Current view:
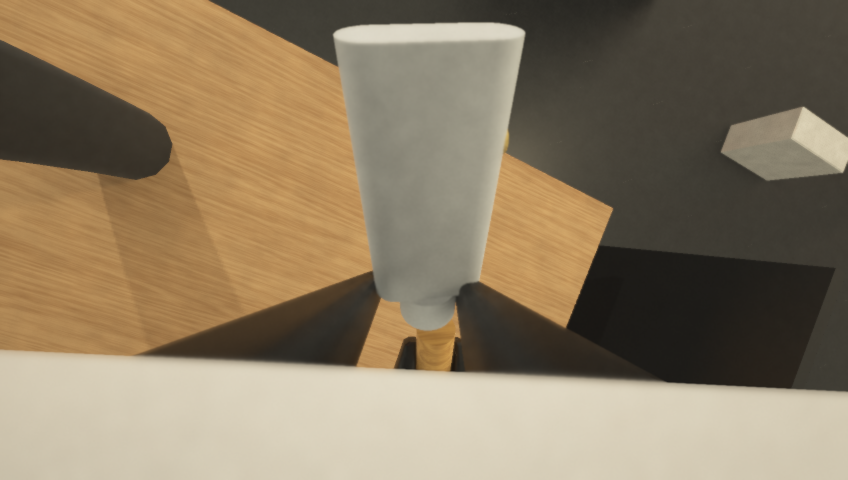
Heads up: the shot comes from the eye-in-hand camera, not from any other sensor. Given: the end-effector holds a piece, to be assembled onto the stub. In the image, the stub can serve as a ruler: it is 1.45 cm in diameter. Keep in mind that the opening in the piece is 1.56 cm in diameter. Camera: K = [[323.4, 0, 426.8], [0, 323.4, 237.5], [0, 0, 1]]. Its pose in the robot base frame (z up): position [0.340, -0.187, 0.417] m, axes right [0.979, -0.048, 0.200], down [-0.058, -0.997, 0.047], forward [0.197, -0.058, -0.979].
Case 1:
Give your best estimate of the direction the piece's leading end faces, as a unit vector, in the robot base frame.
[0.09, -0.76, -0.64]
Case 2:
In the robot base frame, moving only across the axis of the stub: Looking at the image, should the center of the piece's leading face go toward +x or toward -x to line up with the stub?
+x
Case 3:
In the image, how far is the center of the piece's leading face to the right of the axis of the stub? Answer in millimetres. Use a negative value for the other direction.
-3.5
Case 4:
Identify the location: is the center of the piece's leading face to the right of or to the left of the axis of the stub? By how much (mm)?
3.5 mm left
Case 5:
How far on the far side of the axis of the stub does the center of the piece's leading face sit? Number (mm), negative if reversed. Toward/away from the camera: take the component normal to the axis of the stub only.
-0.5
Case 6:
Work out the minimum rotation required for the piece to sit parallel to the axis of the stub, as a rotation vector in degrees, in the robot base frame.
[-4, 1, -2]
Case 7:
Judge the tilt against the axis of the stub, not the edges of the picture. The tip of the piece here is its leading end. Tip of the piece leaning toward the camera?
No
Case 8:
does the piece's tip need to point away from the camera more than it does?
no
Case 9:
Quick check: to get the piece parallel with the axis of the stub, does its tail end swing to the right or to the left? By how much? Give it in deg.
1° right
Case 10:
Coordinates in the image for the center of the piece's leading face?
[427, 306]
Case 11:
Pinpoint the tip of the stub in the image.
[436, 328]
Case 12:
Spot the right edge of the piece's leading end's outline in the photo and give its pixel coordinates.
[454, 308]
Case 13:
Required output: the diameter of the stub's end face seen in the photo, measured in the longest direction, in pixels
39
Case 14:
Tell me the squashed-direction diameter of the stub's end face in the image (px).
33
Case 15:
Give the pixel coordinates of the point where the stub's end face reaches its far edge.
[436, 312]
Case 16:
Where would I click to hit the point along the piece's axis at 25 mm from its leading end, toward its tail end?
[428, 257]
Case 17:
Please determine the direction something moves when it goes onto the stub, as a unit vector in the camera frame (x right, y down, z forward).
[-0.03, 0.78, 0.63]
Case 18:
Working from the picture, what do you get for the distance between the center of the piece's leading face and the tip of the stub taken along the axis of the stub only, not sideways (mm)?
12.8
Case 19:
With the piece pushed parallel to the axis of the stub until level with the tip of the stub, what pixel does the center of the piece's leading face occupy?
[426, 328]
